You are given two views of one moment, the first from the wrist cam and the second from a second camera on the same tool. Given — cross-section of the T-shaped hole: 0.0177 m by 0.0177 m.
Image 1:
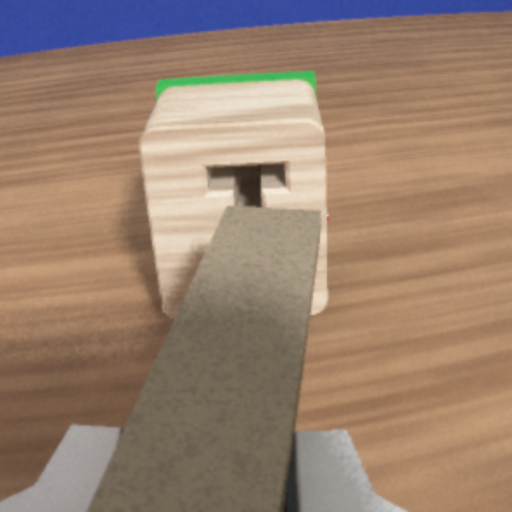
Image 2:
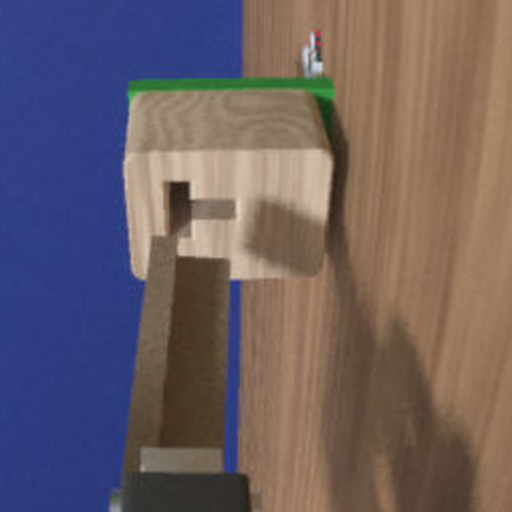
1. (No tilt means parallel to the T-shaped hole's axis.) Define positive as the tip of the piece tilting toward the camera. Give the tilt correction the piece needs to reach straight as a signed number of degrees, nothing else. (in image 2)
-7

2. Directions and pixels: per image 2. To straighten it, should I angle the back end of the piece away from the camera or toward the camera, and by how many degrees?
Toward the camera, 7 degrees

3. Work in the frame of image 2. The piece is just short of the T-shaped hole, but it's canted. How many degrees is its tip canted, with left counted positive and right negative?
-4°

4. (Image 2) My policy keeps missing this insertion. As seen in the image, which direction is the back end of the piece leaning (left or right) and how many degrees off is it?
Left, 4 degrees

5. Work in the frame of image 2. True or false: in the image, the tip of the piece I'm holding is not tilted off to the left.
True

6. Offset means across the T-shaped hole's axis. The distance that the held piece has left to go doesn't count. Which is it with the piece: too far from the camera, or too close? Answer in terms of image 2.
Too close to the camera, 5 mm.

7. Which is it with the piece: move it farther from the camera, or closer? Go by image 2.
Move it farther from the camera, 5 mm.

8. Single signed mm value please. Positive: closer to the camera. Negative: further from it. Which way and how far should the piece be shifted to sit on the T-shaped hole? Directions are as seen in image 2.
-5

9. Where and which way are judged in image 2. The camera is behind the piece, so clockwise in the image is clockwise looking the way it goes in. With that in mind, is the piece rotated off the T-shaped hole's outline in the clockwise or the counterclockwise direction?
It's rotated off in the clockwise direction.

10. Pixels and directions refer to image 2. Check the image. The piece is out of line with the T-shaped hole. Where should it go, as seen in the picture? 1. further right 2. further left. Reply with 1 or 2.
1

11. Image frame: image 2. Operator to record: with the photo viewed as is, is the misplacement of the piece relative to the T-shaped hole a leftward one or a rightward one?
Leftward
